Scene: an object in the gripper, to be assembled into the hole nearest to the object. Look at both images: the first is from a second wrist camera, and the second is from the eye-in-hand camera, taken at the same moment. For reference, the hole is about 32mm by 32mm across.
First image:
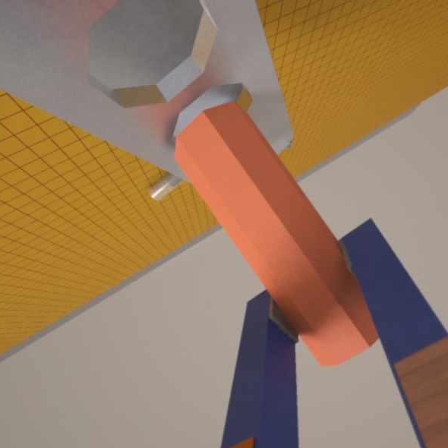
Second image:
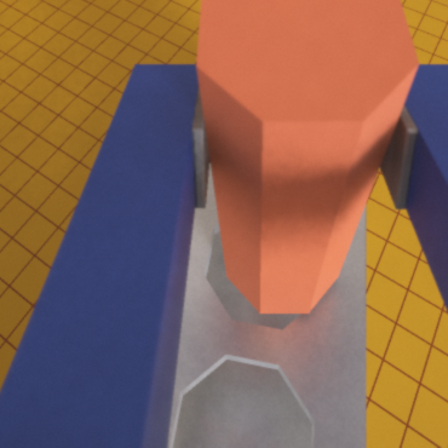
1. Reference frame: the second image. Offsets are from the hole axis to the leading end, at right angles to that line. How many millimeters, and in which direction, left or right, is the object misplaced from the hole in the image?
4.1 mm, right
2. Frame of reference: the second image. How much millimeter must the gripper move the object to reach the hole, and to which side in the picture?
4.1 mm to the left
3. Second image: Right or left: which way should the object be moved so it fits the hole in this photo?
left
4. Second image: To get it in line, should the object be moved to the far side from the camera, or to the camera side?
To the camera side, 1.8 mm.
